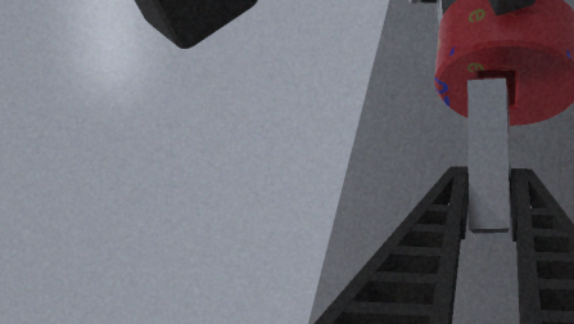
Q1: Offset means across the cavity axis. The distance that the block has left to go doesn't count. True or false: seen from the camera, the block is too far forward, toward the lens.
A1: True
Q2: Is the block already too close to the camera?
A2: Yes
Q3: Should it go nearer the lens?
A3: No
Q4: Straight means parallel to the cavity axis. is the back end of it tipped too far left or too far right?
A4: right
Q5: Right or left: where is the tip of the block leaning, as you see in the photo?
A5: left
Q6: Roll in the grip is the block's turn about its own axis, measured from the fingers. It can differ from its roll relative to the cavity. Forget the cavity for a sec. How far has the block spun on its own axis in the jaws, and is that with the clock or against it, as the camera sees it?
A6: 5.0 degrees against the clock
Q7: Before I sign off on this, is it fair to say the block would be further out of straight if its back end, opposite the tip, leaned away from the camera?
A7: Yes
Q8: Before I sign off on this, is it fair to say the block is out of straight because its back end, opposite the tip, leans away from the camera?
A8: Yes
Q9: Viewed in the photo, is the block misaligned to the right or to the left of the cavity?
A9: Left
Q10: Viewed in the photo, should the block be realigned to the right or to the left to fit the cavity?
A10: Right
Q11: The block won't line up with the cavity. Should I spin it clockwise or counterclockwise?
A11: Spin it 5.3° clockwise.
